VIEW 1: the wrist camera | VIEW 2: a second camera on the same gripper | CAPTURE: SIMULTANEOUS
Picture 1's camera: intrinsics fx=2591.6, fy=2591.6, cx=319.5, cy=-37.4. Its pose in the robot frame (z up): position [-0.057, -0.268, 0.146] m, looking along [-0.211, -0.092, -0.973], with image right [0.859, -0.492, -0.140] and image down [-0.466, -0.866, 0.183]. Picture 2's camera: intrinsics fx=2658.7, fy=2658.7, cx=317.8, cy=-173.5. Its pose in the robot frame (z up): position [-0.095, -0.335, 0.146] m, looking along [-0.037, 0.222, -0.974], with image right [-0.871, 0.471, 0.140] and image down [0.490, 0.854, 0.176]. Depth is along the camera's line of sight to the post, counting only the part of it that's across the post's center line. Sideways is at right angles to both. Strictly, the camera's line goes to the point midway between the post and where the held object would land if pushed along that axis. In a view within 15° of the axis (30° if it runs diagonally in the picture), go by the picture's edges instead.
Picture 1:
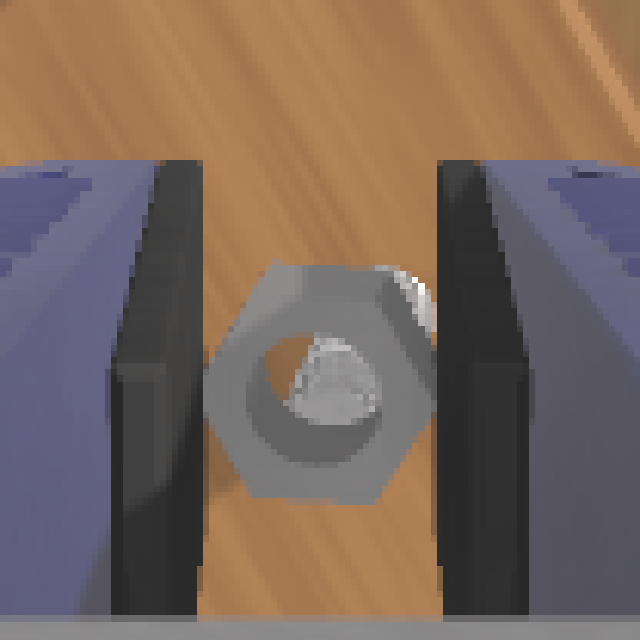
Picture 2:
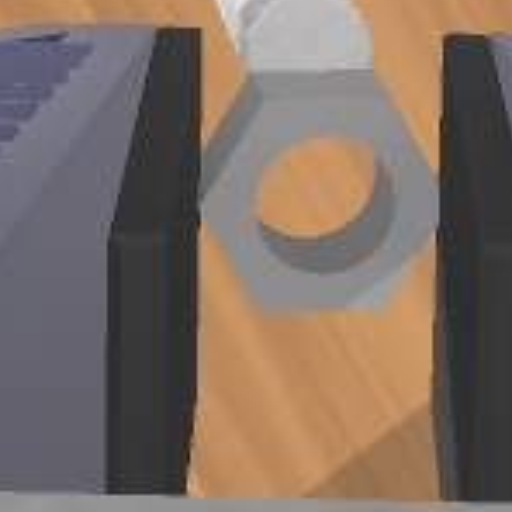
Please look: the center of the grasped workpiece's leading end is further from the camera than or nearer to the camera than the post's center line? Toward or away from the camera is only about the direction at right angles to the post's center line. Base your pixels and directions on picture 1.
Nearer
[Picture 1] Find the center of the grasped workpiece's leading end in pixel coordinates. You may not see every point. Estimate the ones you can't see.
(330, 362)
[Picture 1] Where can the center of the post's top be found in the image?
(333, 447)
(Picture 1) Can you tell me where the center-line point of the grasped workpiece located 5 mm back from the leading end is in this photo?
(314, 400)
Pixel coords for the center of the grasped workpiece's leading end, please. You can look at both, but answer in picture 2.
(308, 171)
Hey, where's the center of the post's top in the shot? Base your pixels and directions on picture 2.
(308, 52)
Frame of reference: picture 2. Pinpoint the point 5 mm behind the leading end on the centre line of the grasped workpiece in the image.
(325, 205)
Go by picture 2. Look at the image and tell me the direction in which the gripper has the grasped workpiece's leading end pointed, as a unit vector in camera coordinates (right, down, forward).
[-0.15, -0.17, 0.97]
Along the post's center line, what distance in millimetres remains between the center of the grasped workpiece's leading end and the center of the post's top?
2 mm
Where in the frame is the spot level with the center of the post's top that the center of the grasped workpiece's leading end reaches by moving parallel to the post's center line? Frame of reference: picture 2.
(302, 158)
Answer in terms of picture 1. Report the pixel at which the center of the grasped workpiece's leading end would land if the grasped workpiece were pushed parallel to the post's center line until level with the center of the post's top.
(336, 347)
